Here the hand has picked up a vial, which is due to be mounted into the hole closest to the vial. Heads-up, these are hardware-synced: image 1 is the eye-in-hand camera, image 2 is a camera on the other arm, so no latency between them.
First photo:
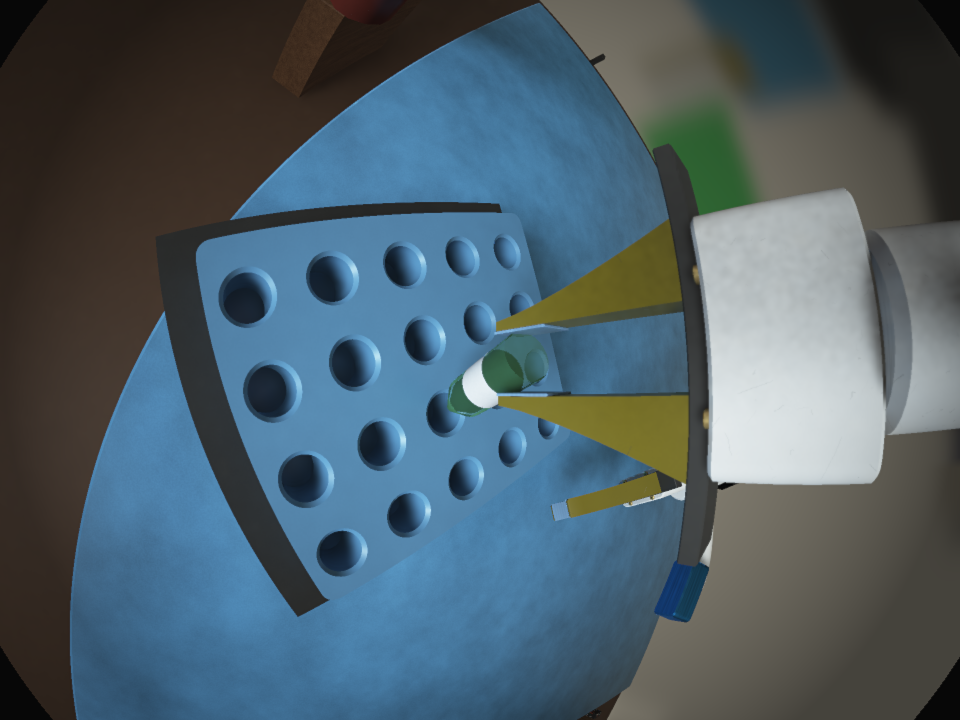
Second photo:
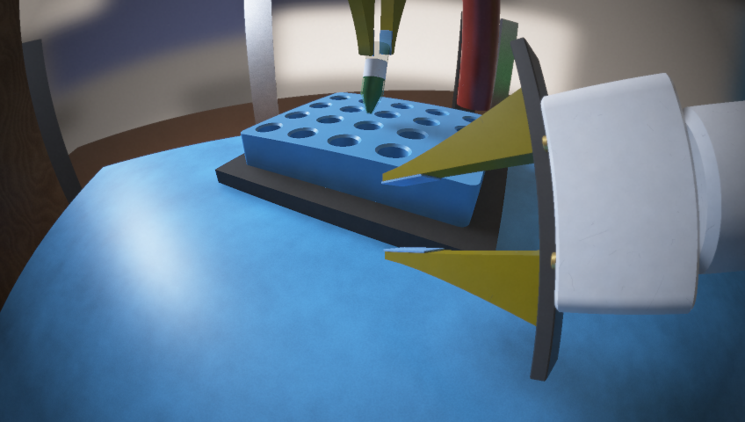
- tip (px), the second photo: (369, 113)
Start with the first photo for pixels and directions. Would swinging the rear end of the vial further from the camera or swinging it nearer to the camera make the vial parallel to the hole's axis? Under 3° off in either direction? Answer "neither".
further
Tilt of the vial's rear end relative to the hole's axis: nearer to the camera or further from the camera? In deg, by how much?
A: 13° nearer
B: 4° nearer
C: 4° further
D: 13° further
A
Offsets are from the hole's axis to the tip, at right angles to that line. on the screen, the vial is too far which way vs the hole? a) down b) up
b
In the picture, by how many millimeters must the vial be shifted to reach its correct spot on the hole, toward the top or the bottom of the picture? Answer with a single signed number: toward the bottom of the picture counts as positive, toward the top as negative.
+3.4 mm
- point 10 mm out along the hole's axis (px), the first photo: (458, 414)
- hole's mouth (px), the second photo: (368, 125)
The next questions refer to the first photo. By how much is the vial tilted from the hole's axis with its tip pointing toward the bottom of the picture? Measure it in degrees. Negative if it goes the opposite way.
18
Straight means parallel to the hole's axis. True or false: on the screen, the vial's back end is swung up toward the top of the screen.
True
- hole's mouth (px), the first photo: (446, 413)
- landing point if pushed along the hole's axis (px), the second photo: (369, 123)
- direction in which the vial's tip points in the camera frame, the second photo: [-0.13, 0.96, 0.26]
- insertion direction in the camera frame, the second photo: [-0.02, 0.81, 0.58]
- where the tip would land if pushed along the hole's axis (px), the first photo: (441, 406)
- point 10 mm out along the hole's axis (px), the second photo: (368, 114)
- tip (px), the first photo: (451, 407)
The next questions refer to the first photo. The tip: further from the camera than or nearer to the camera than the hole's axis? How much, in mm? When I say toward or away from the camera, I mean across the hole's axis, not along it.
3.8 mm nearer
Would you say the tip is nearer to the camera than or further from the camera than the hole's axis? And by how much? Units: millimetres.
3.8 mm nearer
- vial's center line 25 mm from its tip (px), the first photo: (475, 391)
